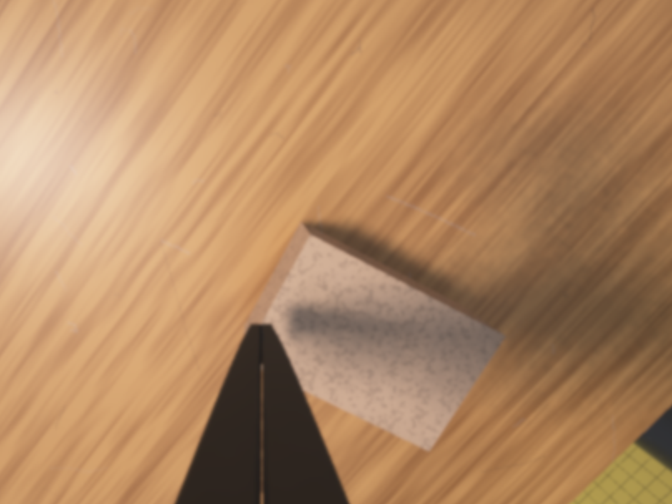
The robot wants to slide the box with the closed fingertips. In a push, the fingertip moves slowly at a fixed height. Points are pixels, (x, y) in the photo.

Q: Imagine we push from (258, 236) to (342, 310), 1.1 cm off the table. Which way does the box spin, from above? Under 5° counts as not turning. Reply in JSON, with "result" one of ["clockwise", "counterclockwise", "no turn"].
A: {"result": "no turn"}
